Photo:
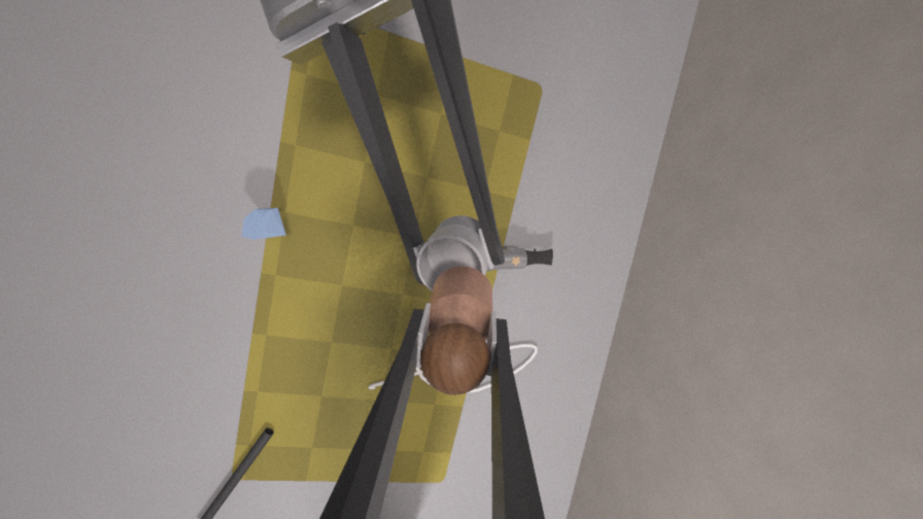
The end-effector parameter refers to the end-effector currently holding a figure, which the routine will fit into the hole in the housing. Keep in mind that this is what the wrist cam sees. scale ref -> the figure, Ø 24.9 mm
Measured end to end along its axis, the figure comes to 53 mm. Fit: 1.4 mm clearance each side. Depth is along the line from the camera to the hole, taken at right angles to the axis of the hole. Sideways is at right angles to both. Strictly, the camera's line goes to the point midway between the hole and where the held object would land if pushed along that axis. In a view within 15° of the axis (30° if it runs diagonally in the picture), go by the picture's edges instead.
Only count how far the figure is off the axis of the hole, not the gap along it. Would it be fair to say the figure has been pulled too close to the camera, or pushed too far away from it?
pushed
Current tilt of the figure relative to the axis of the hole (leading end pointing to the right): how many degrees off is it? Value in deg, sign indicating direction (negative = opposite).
-8
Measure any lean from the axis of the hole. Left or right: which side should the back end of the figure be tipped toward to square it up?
Left
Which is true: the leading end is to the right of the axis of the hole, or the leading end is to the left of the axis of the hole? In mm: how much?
9.2 mm right
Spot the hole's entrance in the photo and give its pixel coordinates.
(450, 268)
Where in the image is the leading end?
(462, 292)
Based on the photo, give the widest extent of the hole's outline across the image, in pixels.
64
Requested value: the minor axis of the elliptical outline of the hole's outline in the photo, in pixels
56
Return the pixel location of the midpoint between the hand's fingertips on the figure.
(459, 322)
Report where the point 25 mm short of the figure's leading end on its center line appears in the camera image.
(458, 327)
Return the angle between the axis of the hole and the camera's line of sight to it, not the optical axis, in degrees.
29
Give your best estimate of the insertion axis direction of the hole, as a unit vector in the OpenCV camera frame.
[0.20, -0.41, 0.89]
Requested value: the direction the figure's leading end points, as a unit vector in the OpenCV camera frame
[0.06, -0.43, 0.90]
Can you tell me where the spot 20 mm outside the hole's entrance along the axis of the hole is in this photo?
(438, 291)
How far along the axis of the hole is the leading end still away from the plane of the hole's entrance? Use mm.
6.2 mm
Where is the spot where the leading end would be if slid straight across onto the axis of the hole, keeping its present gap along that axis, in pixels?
(446, 275)
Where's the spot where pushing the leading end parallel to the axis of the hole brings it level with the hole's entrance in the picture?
(465, 285)
